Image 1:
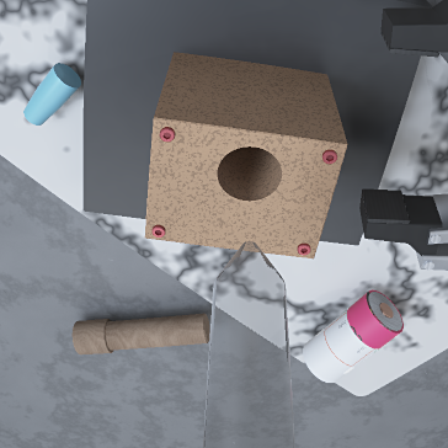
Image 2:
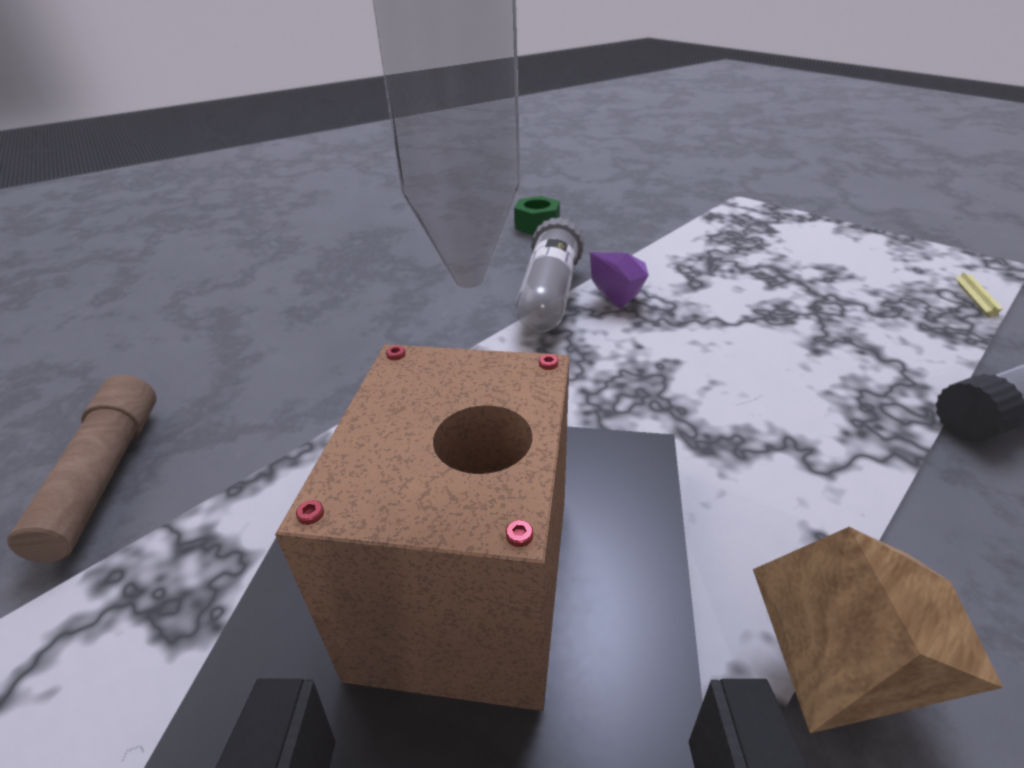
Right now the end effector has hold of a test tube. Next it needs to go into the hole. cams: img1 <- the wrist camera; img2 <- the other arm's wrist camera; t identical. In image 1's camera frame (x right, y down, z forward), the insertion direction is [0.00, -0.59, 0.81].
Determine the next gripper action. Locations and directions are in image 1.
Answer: It's lined up and straight, so push it straight in.
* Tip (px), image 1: [249, 247]
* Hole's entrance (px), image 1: [249, 174]
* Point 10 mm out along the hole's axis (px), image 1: [249, 190]
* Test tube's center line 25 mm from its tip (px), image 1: [249, 305]
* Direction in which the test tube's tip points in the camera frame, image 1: [0.00, -0.59, 0.81]
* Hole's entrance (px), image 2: [482, 437]
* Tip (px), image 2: [469, 281]
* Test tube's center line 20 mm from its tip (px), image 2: [460, 177]
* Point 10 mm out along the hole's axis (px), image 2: [480, 405]
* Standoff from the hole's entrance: 41.3 mm
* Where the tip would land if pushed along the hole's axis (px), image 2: [482, 437]
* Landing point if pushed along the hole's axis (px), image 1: [249, 174]
